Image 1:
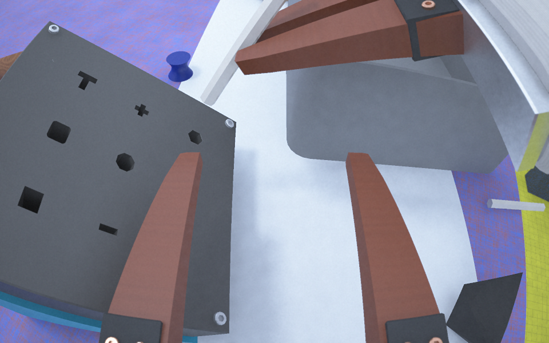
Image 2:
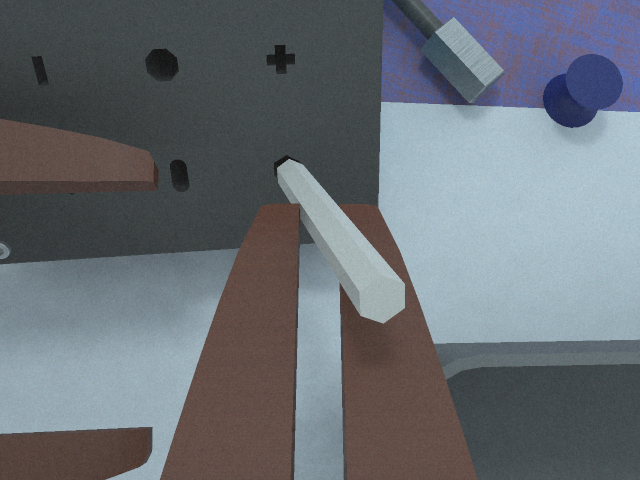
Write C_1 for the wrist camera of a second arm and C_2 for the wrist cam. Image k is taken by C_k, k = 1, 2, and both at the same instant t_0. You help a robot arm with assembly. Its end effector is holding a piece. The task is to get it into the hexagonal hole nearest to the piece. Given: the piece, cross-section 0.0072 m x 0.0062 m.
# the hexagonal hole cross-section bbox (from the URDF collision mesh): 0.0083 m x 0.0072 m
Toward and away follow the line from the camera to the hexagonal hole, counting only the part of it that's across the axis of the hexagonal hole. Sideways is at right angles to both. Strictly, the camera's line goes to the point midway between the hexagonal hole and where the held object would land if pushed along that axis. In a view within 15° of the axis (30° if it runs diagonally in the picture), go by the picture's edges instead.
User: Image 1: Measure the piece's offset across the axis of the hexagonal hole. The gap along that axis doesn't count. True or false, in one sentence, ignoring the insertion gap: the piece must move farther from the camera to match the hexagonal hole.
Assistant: True, it must move farther from the camera.

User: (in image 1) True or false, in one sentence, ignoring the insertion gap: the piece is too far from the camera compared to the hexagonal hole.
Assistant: False, it is not too far from the camera.

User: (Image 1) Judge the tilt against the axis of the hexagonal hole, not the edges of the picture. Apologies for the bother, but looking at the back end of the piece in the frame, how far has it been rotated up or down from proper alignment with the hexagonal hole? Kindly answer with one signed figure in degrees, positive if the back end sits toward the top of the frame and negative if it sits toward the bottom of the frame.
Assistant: +11°

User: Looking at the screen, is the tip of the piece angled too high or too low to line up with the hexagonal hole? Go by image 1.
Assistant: Too low

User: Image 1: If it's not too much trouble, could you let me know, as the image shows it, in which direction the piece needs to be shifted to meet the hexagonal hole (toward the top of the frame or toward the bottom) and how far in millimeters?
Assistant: Toward the bottom of the frame, 8 mm

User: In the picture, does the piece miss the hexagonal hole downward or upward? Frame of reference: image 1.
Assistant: It misses upward in the picture.

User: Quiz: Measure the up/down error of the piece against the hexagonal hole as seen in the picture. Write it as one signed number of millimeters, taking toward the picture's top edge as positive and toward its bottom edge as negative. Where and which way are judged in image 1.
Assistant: +8 mm
